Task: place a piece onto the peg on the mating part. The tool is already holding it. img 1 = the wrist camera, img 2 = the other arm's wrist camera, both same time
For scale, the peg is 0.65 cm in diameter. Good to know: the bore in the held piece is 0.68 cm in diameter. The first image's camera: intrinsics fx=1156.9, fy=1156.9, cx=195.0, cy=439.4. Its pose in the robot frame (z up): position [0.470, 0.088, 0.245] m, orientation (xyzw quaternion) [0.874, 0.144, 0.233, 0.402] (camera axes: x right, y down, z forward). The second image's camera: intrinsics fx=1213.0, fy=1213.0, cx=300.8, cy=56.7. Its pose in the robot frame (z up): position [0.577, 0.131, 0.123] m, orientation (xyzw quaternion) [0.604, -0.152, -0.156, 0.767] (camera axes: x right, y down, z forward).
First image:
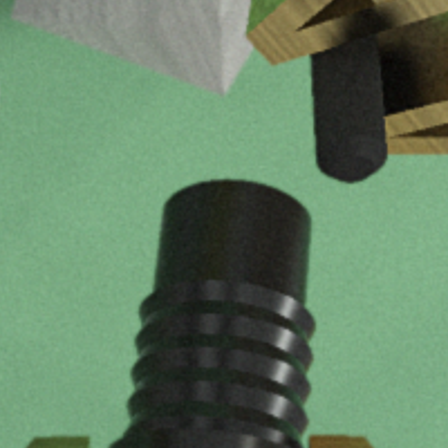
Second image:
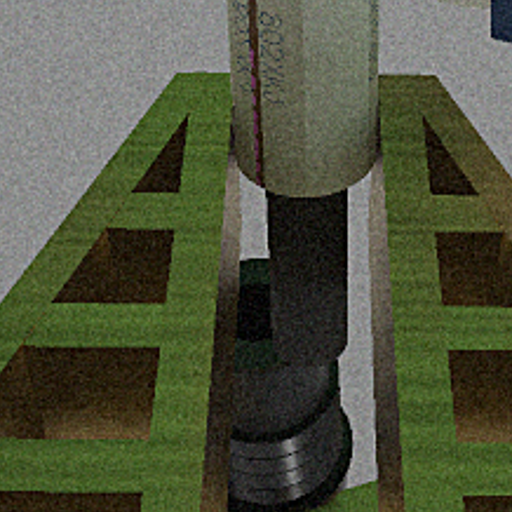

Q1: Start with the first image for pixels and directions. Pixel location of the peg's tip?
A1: (352, 169)
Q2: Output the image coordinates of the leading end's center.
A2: (237, 217)
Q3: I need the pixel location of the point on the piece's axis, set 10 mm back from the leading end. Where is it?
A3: (226, 319)
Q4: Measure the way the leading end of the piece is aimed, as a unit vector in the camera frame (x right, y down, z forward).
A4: [0.10, -0.94, 0.32]
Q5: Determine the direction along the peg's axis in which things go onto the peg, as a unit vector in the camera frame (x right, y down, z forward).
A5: [0.00, -0.90, 0.43]
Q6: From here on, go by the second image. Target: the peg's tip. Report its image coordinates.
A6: (310, 349)
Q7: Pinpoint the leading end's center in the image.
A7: (255, 311)
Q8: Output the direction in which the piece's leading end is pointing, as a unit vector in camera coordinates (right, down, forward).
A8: [-0.05, -0.75, -0.66]
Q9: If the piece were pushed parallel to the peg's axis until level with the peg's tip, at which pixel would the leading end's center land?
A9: (253, 277)
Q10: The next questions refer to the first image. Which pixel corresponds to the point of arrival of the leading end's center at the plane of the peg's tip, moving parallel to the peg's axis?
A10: (236, 178)
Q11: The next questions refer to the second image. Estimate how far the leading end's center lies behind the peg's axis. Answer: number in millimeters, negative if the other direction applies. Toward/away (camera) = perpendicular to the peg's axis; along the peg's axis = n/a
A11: 9.3
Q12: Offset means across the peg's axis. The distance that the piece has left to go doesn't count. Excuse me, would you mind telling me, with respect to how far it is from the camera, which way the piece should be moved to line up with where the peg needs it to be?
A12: Nearer the camera
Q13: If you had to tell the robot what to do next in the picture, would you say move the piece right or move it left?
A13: I'd say move it right.
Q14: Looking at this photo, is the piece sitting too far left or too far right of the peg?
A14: It's sitting too far left.
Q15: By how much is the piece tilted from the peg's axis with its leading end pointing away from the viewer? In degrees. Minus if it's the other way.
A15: -8.4
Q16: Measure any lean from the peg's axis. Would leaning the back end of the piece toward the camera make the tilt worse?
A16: No
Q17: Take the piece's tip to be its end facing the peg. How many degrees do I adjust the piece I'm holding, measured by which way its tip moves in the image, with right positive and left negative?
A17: 2.0°
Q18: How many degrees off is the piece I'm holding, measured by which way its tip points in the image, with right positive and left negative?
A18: -2.0°
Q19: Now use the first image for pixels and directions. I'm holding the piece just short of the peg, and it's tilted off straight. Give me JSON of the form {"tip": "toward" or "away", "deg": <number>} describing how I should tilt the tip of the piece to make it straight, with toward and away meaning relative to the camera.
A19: {"tip": "away", "deg": 5.8}
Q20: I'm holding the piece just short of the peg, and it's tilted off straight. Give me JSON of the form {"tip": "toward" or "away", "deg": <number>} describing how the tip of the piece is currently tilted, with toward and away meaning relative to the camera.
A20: {"tip": "toward", "deg": 5.8}
